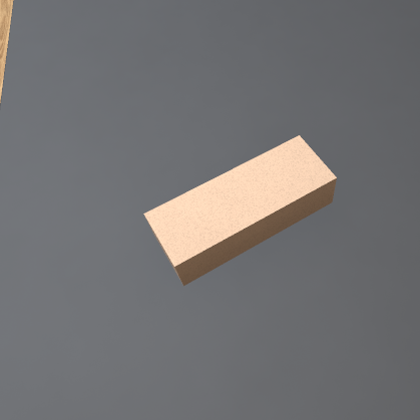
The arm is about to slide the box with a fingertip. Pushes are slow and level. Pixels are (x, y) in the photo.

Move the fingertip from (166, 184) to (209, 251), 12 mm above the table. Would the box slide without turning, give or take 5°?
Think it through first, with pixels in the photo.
In the photo, it goes mostly down.
The center of mass is at (243, 207).
The push's line passes left of the center of mass.
Pushing down, left of the center of mass, turns it counterclockwise.
Answer: No
